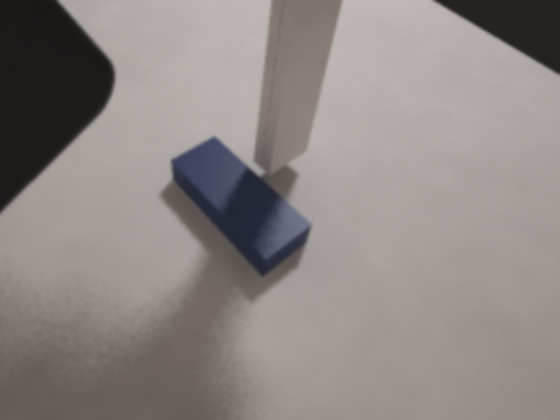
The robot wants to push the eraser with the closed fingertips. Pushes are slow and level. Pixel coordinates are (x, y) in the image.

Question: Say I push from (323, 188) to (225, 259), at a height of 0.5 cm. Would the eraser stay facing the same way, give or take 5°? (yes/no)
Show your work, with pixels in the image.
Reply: In the image, it goes mostly left.
The center of mass is at (236, 199).
The push's line passes below the center of mass.
Pushing left, below the center of mass, turns it clockwise.
Answer: no
